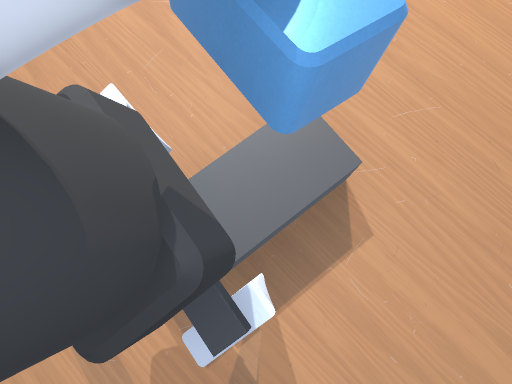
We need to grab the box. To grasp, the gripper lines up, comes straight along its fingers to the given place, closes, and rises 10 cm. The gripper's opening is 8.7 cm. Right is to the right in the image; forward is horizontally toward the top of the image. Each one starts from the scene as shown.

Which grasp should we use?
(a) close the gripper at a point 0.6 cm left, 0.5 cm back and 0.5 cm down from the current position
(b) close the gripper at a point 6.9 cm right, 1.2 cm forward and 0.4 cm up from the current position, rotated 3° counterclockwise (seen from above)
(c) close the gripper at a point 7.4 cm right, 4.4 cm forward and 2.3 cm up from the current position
(a)

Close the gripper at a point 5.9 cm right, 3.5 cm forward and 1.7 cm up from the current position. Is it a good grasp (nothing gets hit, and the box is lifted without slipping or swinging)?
No.

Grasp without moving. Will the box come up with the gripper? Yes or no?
Yes

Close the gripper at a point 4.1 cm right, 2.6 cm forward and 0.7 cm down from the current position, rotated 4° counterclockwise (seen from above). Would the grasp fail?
No.

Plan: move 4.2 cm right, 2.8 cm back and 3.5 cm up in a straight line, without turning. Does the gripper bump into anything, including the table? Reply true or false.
false
